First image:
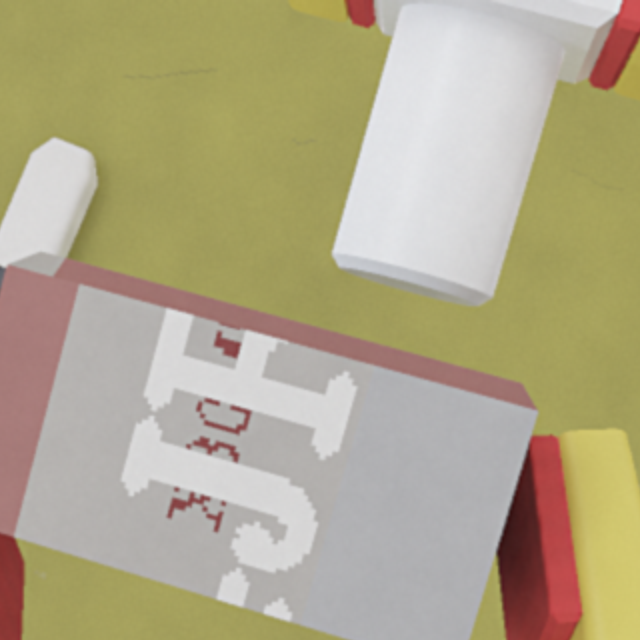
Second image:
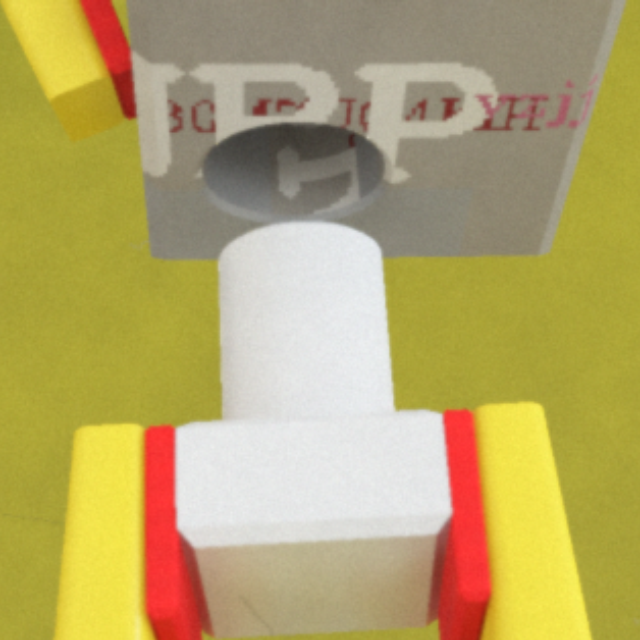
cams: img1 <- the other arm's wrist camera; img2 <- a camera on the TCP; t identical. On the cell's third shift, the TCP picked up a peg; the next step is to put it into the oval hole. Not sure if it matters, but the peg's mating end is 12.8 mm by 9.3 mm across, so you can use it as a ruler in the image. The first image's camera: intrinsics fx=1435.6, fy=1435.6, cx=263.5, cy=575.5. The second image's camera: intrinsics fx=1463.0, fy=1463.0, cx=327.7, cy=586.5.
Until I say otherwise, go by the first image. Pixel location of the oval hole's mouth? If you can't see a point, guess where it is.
(387, 360)

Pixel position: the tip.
(408, 286)

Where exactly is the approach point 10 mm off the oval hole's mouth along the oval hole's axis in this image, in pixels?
(424, 231)

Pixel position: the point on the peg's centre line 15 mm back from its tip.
(464, 93)

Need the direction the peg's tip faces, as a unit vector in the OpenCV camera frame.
[-0.27, 0.95, 0.12]

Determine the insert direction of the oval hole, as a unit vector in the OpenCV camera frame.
[-0.27, 0.95, 0.12]

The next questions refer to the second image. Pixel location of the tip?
(299, 251)

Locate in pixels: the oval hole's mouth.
(294, 175)

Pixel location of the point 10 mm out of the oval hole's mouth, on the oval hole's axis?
(300, 280)

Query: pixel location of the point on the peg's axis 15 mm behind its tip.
(308, 416)

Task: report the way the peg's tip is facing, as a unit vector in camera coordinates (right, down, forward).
[-0.05, -0.91, 0.41]

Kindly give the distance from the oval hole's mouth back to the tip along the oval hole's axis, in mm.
6 mm

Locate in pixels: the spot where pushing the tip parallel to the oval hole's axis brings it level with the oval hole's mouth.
(296, 191)

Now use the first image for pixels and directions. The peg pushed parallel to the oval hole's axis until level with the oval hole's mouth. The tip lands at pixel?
(387, 361)

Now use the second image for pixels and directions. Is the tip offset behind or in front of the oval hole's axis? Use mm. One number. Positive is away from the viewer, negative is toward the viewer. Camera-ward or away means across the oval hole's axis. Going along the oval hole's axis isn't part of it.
+2

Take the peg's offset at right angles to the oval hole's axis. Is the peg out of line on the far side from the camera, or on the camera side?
On the far side from the camera, 2 mm.

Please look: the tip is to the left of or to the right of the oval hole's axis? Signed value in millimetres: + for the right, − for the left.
0

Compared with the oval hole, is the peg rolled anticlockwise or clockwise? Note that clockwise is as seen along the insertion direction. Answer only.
Anticlockwise

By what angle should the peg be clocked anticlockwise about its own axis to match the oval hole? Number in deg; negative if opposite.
-4
